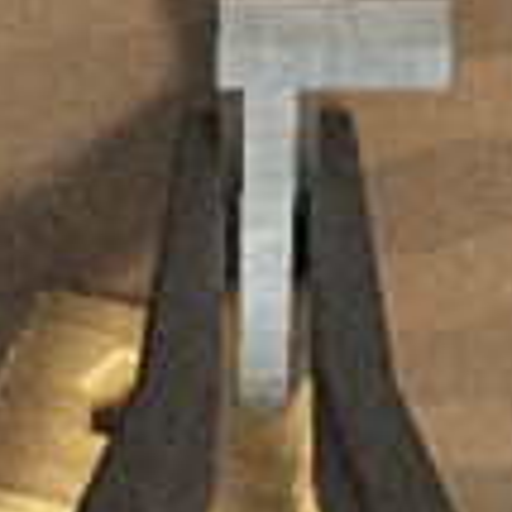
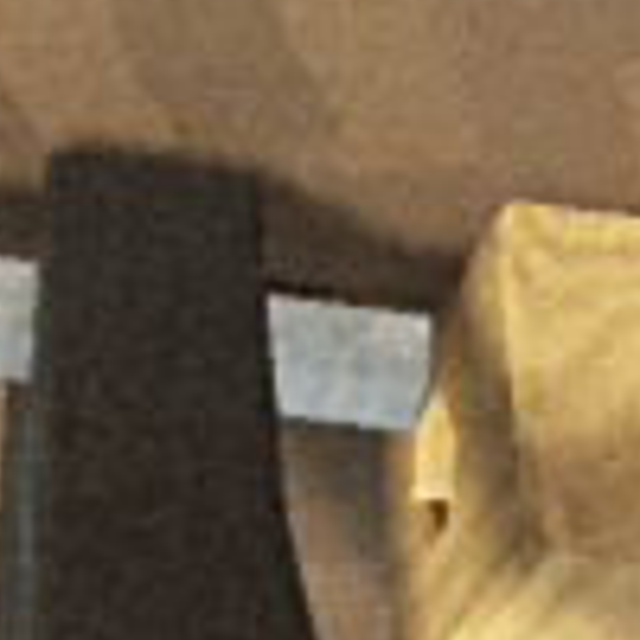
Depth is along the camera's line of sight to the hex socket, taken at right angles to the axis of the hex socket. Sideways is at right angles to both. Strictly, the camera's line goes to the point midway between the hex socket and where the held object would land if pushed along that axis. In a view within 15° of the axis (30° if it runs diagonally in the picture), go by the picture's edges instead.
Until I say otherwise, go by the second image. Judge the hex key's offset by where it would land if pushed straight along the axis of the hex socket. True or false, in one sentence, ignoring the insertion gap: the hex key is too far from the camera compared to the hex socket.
False, it is not too far from the camera.
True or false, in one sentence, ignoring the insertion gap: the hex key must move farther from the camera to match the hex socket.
True, it must move farther from the camera.
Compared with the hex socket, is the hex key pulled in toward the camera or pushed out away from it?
Pulled in
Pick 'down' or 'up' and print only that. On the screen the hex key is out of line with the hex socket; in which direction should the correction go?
down
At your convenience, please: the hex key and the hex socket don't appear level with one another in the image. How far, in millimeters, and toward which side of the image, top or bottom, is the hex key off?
Toward the top, 7 mm
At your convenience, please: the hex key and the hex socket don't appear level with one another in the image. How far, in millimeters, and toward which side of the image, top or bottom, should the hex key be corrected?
Toward the bottom, 7 mm
